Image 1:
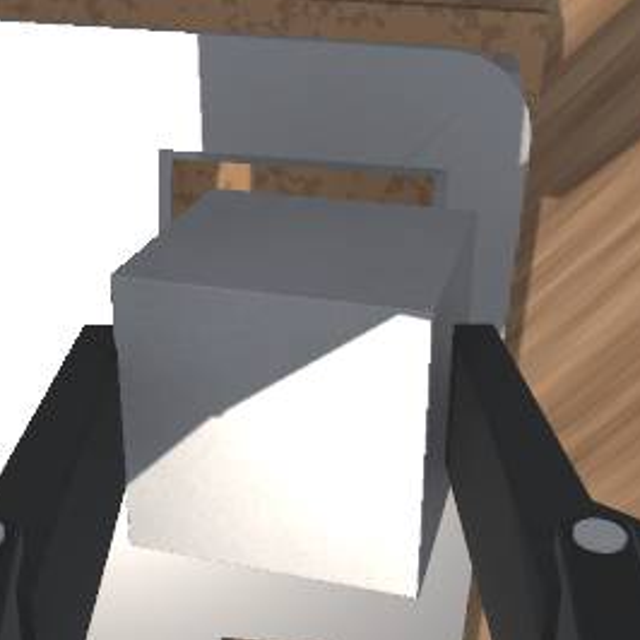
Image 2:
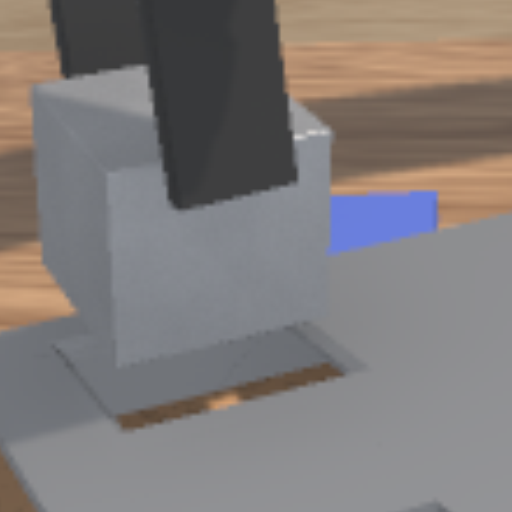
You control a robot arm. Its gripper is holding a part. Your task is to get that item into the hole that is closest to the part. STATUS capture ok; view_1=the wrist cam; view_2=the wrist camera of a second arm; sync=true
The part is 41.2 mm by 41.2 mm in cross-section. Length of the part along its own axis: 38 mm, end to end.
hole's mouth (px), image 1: (294, 294)
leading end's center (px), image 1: (338, 322)
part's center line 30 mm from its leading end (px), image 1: (284, 411)
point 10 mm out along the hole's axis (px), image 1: (288, 317)
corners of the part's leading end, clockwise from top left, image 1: (212, 187), (476, 210), (460, 452), (220, 417)
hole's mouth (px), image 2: (202, 355)
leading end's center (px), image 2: (180, 290)
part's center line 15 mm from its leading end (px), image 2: (178, 219)
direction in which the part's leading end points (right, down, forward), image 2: [-0.01, 0.88, 0.47]
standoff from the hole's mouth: 10.6 mm
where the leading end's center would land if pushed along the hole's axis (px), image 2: (186, 341)
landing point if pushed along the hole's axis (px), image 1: (342, 296)
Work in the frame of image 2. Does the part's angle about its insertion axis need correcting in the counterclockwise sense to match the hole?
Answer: No.
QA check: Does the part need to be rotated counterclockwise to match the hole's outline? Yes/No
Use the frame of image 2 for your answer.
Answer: No
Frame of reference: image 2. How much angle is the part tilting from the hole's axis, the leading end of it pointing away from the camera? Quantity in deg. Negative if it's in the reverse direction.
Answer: 10
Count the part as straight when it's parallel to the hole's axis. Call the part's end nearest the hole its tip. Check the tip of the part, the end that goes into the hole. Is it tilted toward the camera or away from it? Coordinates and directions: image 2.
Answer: Away from it
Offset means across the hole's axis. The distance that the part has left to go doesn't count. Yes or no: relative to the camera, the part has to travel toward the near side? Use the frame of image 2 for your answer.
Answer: Yes
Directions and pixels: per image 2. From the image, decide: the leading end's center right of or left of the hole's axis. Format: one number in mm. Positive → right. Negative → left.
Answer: -2.6
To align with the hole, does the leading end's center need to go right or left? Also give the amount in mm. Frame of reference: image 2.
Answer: right, 2.6 mm
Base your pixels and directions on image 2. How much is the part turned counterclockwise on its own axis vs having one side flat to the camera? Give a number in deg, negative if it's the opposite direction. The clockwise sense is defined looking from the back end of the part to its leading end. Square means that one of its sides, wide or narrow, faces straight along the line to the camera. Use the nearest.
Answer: 22
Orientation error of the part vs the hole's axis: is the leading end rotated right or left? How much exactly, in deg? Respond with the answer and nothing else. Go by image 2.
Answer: left, 5°
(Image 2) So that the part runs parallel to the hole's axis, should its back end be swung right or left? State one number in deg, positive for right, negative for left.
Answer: -5
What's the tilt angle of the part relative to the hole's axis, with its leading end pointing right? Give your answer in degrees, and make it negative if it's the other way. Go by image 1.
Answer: 11
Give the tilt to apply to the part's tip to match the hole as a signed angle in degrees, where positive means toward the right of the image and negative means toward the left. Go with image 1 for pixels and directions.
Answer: -11°
